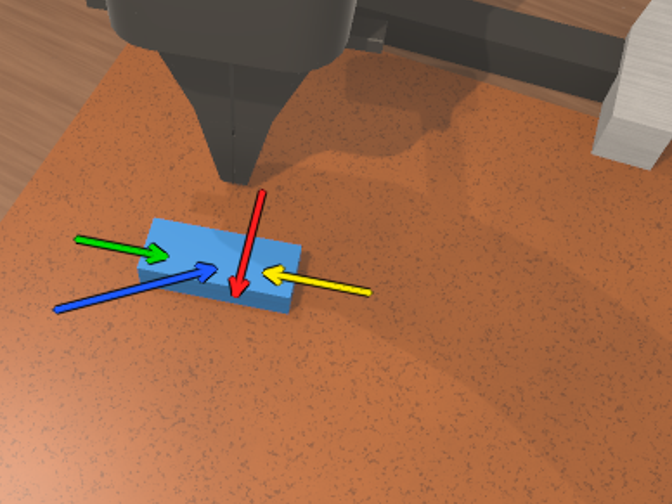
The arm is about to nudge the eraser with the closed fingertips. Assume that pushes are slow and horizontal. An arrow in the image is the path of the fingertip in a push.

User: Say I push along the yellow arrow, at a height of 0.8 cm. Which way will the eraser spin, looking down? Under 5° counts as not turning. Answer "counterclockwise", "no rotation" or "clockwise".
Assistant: no rotation
